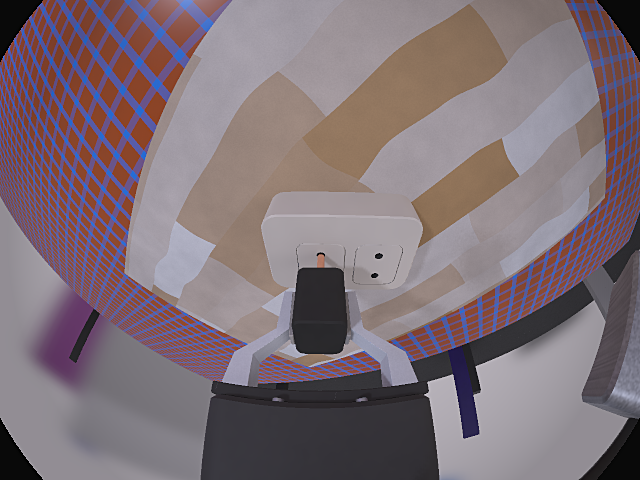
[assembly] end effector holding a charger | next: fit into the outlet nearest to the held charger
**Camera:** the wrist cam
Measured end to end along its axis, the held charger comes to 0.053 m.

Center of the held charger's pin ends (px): (320, 267)
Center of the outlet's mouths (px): (321, 265)
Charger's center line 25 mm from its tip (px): (320, 297)
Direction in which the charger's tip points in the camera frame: [0.01, -0.62, 0.79]
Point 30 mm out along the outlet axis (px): (318, 303)
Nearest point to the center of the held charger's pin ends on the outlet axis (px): (320, 268)
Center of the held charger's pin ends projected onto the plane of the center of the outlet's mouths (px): (321, 264)
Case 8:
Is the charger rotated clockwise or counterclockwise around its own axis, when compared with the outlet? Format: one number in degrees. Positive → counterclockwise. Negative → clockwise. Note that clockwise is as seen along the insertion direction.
-1.1
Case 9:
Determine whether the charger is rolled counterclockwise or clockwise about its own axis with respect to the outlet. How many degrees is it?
1.1 deg clockwise
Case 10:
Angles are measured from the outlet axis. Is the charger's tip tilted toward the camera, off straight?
No.
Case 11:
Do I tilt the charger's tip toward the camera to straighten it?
Yes.
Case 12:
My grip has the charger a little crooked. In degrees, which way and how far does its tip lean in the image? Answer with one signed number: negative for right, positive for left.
2.0°
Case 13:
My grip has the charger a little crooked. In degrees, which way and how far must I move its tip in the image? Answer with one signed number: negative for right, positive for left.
-2.0°
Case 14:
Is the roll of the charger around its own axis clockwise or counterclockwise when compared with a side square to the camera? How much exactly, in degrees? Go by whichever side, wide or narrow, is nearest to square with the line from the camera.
0.5 deg counterclockwise
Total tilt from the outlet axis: 3.1 deg
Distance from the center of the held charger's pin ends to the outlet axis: 1 mm
